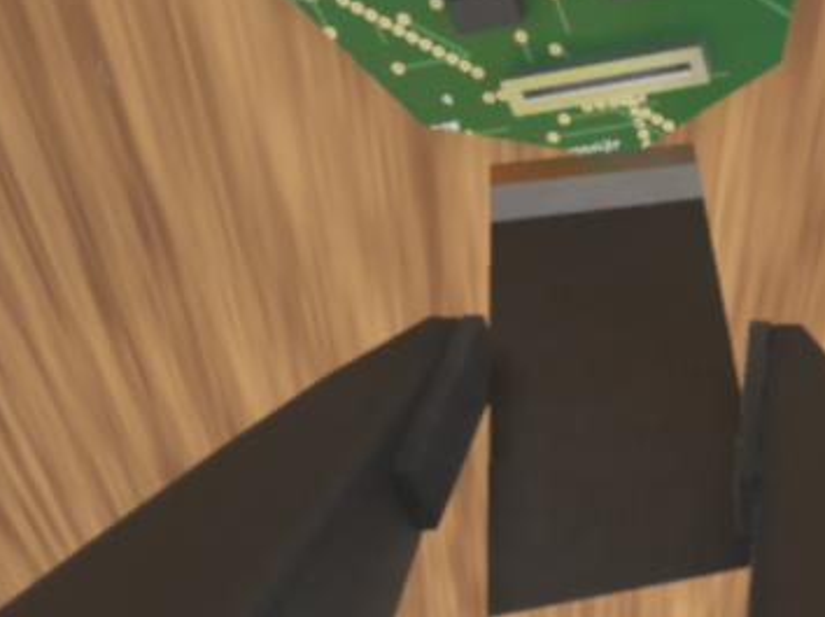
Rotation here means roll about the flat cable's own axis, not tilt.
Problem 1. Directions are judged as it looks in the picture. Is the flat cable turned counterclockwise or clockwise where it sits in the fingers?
clockwise
